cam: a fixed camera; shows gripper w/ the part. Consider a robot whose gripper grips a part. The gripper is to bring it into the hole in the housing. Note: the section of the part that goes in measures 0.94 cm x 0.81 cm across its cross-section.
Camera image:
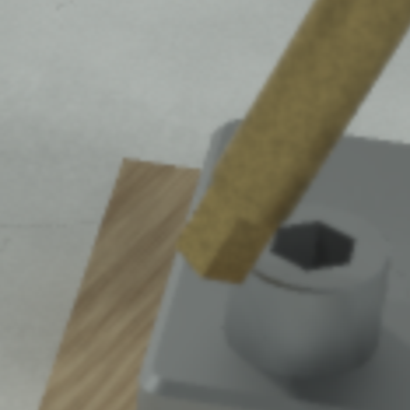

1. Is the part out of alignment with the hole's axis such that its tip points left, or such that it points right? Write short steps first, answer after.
Tip at [212, 256]
30 mm back along its center line: [338, 51]
If it were straight, that would be at [241, 1]
The difference has a component of 102.6 px right
At about 10.2 px/mm, that's 102.6 / 10.2 = 10.1 mm
Its tail end leans asin(10.1 / 30) = 20° that way, so its tip points left
=> left

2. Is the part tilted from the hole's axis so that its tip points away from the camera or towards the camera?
away

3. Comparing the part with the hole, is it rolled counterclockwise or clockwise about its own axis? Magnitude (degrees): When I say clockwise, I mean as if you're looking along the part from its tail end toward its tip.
8° clockwise

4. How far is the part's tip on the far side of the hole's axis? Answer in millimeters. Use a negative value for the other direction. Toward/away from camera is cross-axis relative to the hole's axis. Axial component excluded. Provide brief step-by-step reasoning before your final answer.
Tip at [212, 256], hole at [313, 245]
Gap along the axis ≈ 2.5 mm
Pushed straight in, it lands at [210, 276]
Its miss has a component of 41.2 px towards the camera
Scale that way ≈ 5.26 px/mm
Offset = 41.2 / 5.26 = 7.8 mm
=> -7.8

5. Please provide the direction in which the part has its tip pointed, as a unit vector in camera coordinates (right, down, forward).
[-0.32, 0.54, 0.78]
